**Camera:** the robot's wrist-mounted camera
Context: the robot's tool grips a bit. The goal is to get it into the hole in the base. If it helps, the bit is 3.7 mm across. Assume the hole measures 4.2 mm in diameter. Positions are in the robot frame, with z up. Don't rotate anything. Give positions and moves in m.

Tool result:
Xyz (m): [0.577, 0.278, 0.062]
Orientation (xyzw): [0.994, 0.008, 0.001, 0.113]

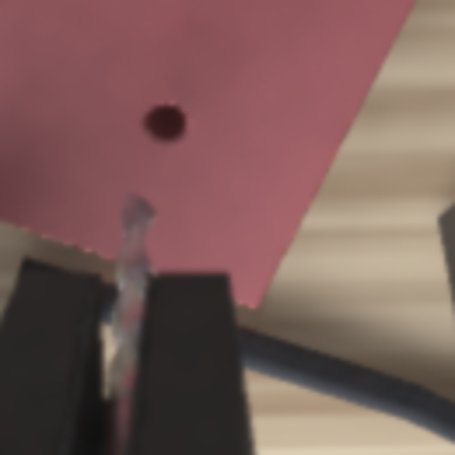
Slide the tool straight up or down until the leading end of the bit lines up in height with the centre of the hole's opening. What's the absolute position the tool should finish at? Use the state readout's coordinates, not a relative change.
[0.577, 0.278, 0.054]
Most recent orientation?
[0.994, 0.008, 0.001, 0.113]
